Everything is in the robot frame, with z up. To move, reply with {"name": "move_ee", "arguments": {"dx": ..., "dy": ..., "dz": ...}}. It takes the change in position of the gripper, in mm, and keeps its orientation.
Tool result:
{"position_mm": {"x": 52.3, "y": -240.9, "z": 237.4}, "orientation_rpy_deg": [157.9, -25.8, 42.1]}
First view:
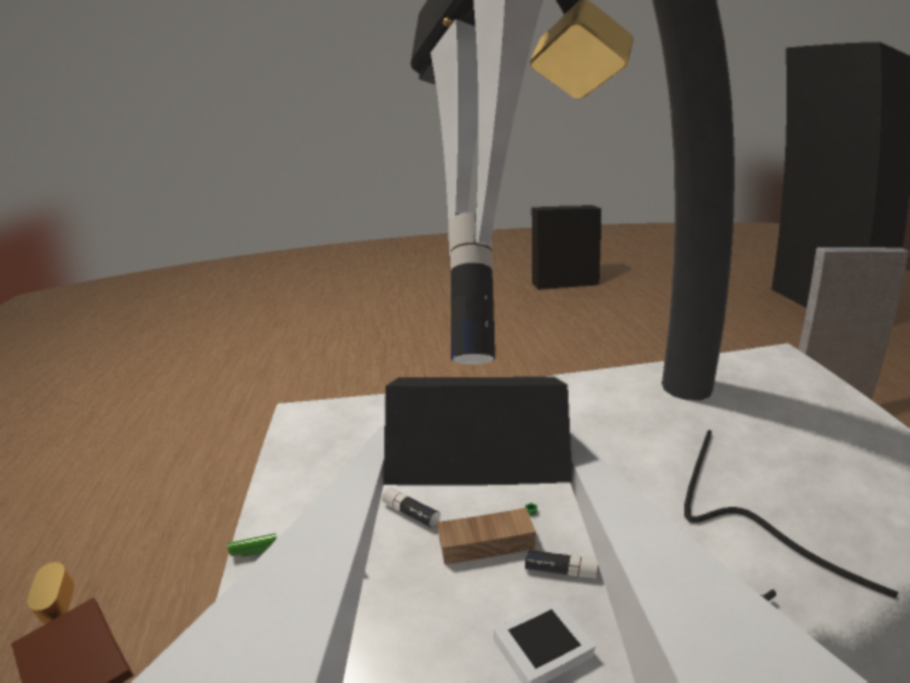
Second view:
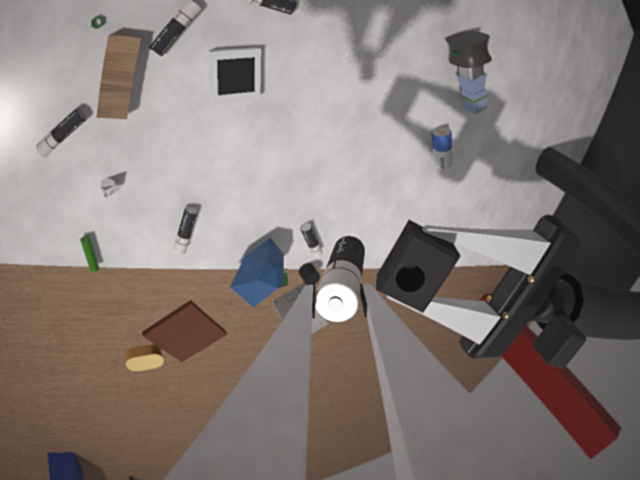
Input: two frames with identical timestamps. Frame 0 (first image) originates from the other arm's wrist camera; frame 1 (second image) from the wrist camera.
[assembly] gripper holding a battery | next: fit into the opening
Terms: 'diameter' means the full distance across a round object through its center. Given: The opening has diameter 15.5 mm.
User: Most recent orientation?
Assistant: [157.9, -25.8, 42.1]
